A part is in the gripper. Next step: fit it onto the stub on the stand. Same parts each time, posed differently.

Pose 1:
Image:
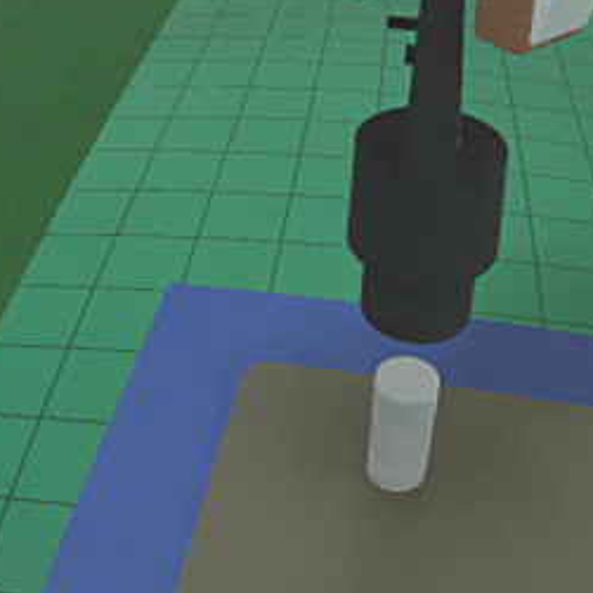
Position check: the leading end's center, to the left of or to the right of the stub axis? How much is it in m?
0.000 m
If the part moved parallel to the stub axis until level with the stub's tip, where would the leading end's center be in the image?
[407, 379]

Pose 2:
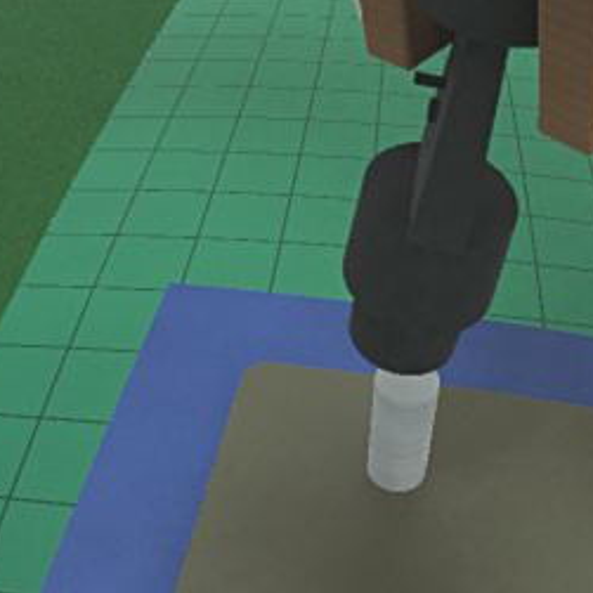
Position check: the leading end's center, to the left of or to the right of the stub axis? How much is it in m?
Left, 0.002 m
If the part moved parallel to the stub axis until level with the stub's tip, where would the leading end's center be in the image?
[396, 390]

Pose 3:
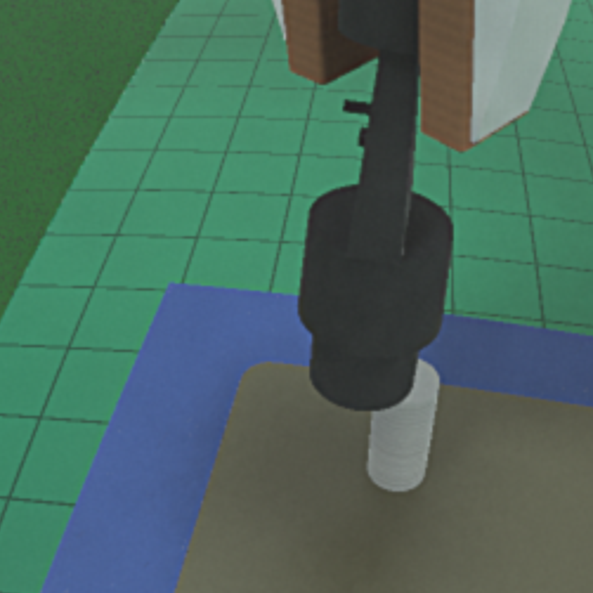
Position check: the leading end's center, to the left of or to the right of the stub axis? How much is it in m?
Left, 0.008 m
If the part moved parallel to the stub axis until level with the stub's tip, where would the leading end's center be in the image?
[360, 391]

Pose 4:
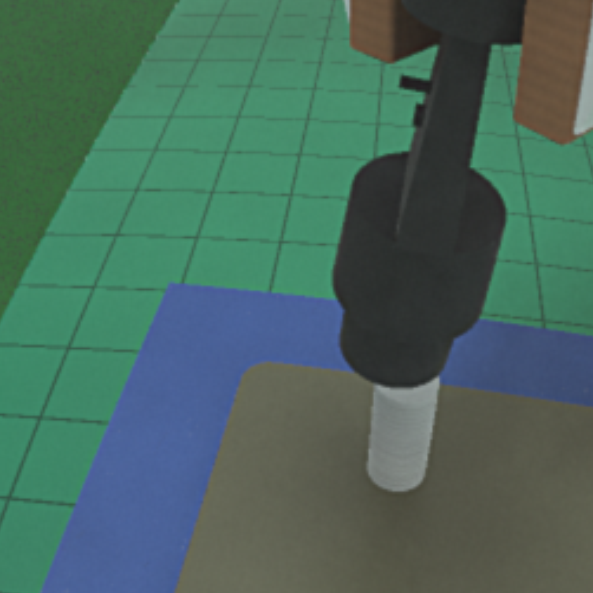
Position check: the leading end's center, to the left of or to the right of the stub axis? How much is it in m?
Left, 0.003 m
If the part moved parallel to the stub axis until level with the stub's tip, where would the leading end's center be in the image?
[388, 398]

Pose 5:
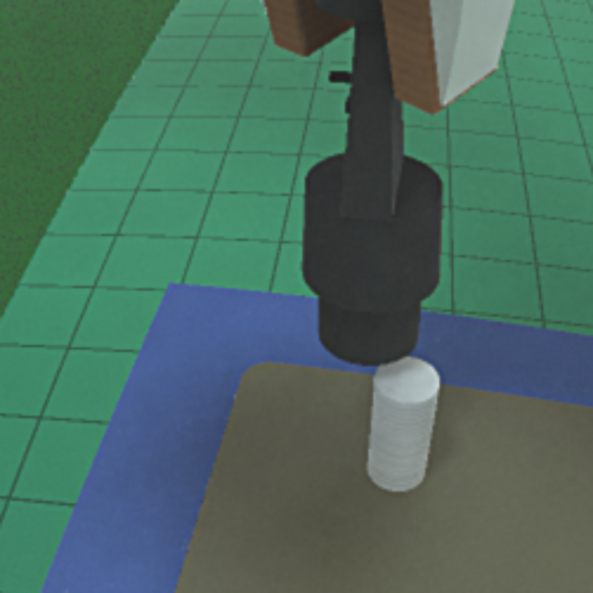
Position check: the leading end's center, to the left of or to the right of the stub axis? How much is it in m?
Left, 0.007 m
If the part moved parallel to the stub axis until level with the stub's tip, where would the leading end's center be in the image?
[367, 348]

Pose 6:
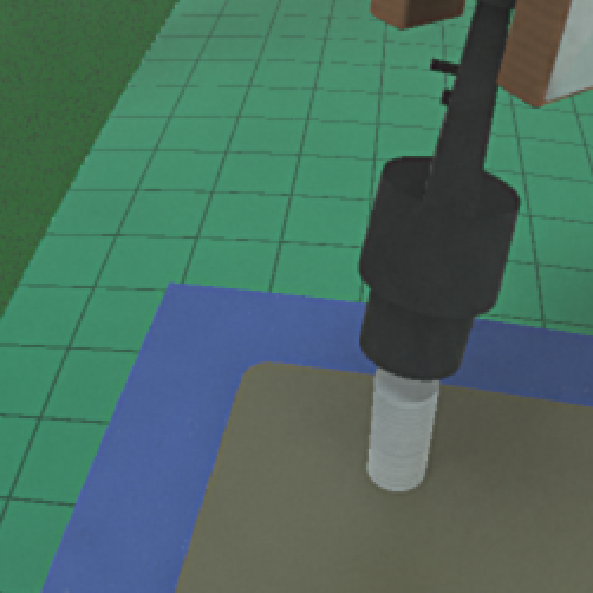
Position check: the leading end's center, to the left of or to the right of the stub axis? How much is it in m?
0.000 m
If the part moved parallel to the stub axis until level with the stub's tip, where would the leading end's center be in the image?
[406, 380]

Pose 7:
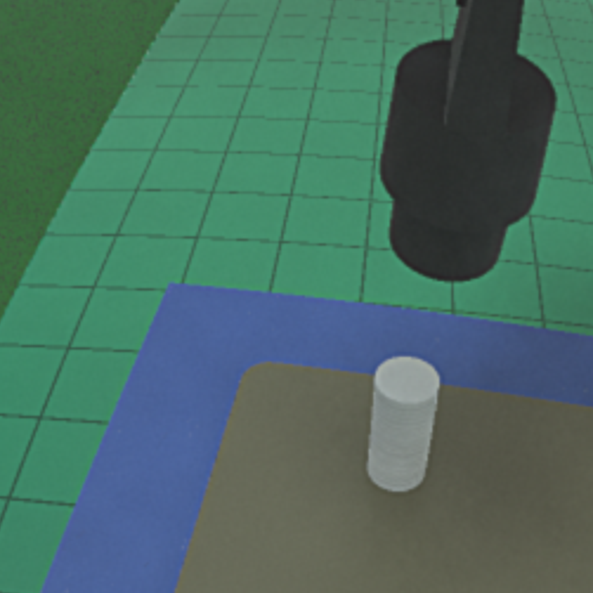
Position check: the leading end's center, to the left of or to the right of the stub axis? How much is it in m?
Right, 0.003 m
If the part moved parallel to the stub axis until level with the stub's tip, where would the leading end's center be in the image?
[428, 364]
